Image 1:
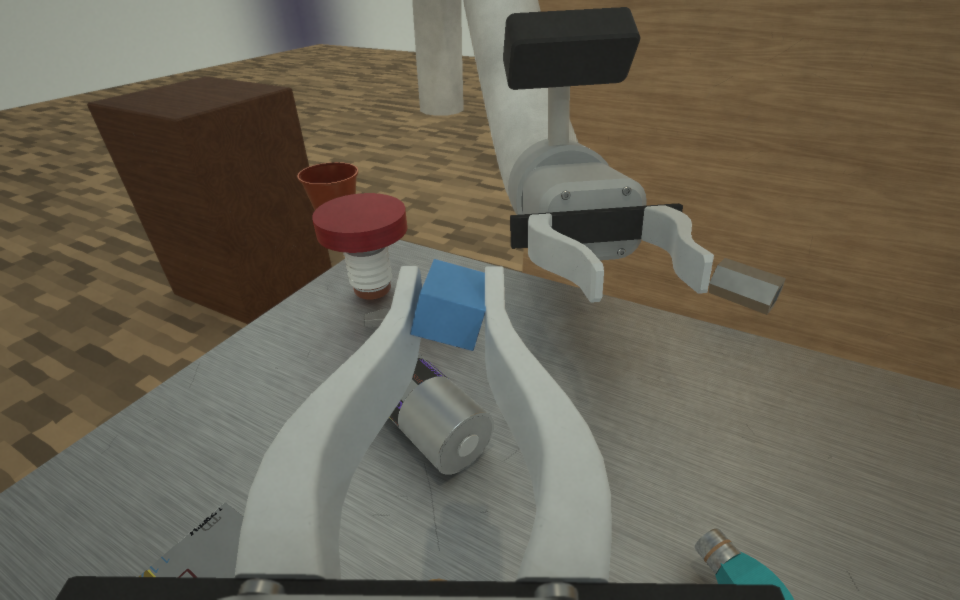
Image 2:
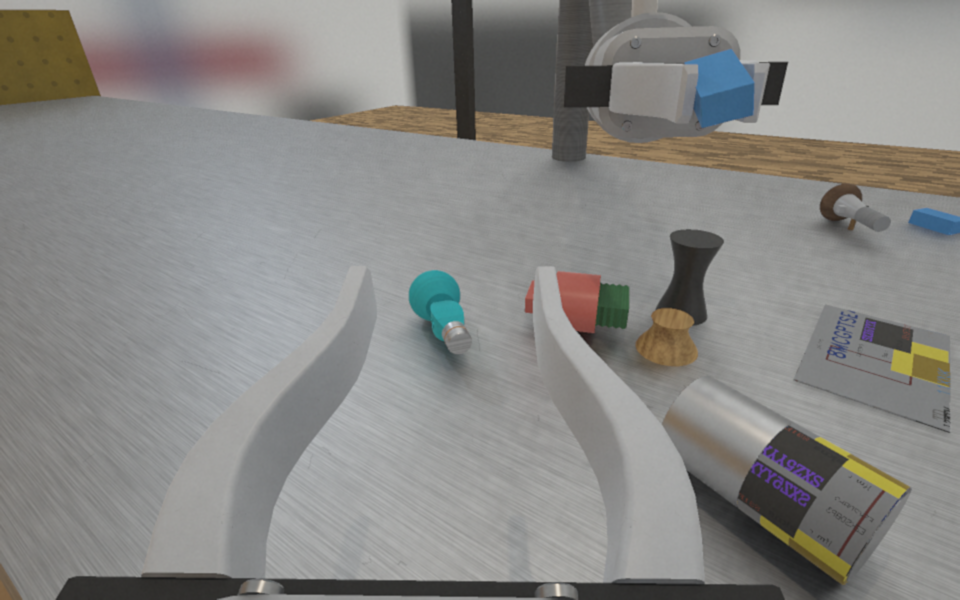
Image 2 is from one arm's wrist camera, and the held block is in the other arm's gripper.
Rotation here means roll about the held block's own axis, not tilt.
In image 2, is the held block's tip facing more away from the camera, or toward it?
Toward
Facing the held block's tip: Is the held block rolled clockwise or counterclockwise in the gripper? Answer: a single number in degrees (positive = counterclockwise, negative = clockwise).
16
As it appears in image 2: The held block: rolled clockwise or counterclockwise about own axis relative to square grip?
Counterclockwise
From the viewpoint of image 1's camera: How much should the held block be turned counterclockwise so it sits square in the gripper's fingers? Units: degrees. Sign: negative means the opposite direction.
16
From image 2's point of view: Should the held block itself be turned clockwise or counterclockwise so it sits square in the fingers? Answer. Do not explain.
Clockwise
